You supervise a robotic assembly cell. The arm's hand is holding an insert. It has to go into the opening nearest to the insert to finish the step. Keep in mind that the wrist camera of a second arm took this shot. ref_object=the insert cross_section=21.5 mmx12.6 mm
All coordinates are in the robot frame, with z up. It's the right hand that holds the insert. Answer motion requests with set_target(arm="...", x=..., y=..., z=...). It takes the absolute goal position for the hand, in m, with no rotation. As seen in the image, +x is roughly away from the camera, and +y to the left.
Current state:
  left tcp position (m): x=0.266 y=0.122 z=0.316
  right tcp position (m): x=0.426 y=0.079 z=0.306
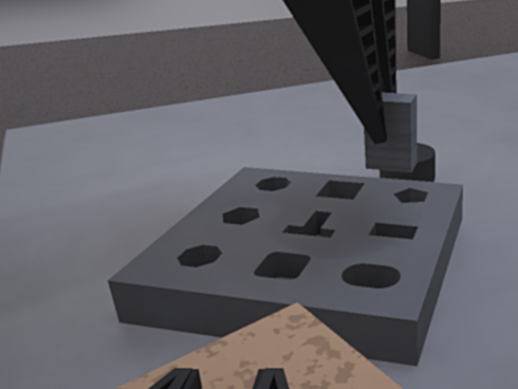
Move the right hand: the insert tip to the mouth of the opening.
set_target(arm="right", x=0.426, y=0.079, z=0.271)
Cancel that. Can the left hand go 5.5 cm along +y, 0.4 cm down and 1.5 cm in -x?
set_target(arm="left", x=0.251, y=0.177, z=0.312)
